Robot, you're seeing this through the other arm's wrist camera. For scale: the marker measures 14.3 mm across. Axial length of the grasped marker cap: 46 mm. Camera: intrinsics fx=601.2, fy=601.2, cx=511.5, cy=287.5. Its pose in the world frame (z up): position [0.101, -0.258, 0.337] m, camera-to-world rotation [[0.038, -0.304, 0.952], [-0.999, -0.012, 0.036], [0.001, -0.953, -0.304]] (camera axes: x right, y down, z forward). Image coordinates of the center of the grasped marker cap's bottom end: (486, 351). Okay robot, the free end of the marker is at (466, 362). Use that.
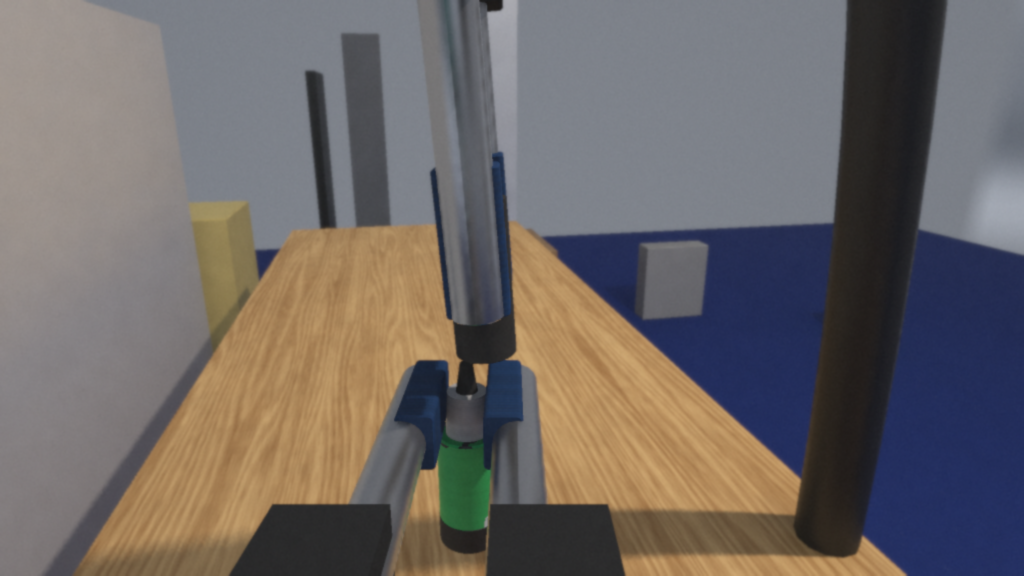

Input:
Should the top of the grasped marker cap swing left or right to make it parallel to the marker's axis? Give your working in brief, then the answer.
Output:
Leading end at (486, 351)
10 mm back along its center line: (483, 320)
If it were straight, that would be at (486, 320)
The difference has a component of 2.2 px left
At about 3.38 px/mm, that's 2.2 / 3.38 = 0.7 mm
Its top leans asin(0.7 / 10) = 4° that way, so its leading end points right
Answer: right

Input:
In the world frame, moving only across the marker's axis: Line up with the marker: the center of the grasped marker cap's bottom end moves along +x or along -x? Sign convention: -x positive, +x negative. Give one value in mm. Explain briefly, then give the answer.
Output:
Move right ≈ -6.3 mm, along [0.10, -0.99, 0.00]
Move to the far side ≈ 7.2 mm, along [0.99, 0.10, 0.00]
x: -6.3 × 0.1 + 7.2 × 0.99 = 6.5 mm
Answer: -6.5

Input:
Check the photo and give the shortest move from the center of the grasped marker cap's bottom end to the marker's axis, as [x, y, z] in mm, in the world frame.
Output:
[6.5, 7.0, 0.0]

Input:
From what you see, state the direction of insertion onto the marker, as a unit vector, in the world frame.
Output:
[0.00, 0.00, -1.00]

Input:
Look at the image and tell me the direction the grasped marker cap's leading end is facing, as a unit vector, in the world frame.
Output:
[0.01, -0.06, -1.00]

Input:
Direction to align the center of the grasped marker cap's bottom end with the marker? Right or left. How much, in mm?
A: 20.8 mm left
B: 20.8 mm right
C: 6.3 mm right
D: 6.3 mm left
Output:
D

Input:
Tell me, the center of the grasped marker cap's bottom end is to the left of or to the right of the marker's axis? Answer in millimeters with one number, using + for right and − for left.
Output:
6.3

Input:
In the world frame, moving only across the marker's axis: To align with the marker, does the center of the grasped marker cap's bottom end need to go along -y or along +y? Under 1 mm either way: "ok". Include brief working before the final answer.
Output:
Move right ≈ -6.3 mm, along [0.10, -0.99, 0.00]
Move to the far side ≈ 7.2 mm, along [0.99, 0.10, 0.00]
y: -6.3 × -0.99 + 7.2 × 0.1 = 7.0 mm
Answer: +y

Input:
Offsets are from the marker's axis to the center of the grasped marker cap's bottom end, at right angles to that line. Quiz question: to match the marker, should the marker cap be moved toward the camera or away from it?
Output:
Away from it

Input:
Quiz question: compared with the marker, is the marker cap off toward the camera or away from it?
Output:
Toward it

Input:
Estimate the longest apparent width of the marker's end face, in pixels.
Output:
14

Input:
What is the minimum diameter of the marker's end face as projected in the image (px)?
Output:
6

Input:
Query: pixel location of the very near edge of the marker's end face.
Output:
(466, 365)

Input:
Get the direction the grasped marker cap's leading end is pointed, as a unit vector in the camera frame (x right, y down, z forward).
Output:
[0.06, 0.95, 0.31]

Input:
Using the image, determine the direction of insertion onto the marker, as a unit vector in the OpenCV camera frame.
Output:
[0.00, 0.95, 0.30]

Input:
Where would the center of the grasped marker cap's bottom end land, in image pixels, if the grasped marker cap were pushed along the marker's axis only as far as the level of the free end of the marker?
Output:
(486, 372)
